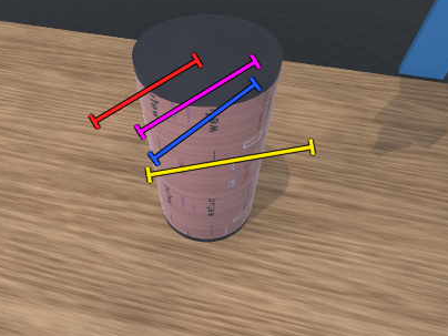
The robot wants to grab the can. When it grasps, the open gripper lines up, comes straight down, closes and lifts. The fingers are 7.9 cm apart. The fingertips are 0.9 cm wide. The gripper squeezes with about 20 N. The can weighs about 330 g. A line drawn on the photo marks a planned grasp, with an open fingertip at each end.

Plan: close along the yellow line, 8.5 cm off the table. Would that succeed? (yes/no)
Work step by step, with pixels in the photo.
Open fingertips: [148, 174] and [311, 147]
Way in: clear.
The fingers overlap it by 3.7 cm from their tips.
They meet a corner or a slope.
That's too steep for friction to hold.
Answer: no
